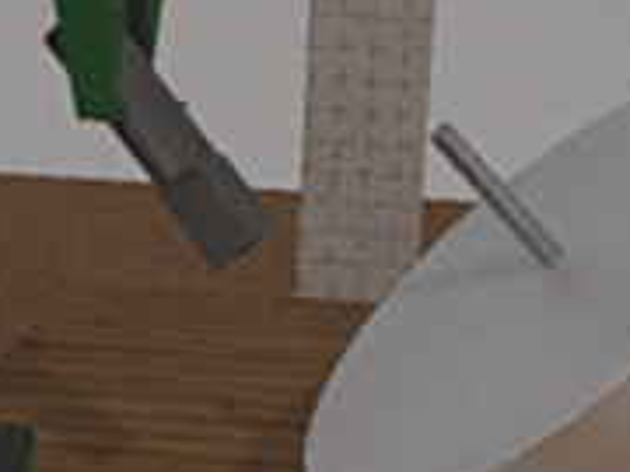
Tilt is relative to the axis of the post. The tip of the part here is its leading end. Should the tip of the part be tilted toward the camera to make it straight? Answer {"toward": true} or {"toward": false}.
{"toward": false}

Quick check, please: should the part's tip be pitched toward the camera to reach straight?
No

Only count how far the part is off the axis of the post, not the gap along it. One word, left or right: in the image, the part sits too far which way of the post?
left

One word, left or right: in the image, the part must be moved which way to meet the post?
right

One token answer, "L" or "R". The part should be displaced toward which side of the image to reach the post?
R

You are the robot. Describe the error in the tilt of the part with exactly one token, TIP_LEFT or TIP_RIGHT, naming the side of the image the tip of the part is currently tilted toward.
TIP_LEFT

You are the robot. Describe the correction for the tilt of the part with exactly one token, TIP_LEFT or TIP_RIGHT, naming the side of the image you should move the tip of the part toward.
TIP_RIGHT
